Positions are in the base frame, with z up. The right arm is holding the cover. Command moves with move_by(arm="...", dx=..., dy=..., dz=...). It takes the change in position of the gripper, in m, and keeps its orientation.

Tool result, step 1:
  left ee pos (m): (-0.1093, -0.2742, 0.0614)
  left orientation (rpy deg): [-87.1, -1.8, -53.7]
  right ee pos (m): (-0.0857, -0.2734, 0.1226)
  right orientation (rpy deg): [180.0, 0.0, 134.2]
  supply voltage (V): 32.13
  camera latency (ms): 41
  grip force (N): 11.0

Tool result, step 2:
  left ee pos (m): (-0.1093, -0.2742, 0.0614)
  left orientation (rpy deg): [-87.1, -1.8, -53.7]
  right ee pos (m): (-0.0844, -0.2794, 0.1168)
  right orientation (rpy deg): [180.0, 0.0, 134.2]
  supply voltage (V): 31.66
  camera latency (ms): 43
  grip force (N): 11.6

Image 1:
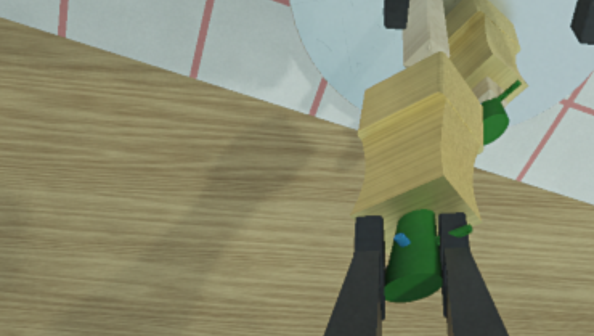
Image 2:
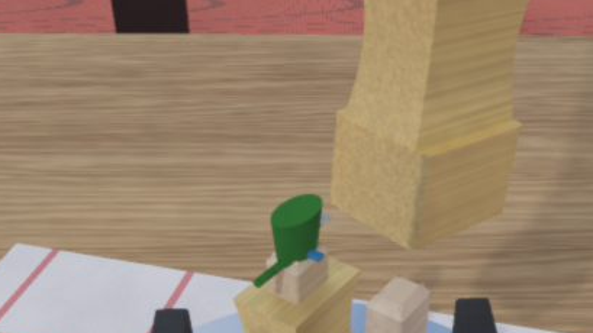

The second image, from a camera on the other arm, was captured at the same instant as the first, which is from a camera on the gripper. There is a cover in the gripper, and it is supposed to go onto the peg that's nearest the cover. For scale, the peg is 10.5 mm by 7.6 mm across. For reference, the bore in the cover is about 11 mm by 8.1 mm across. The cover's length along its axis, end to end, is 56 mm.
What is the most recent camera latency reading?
43 ms
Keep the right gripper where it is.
move_by(arm="right", dx=0.0000, dy=0.0000, dz=0.0000)
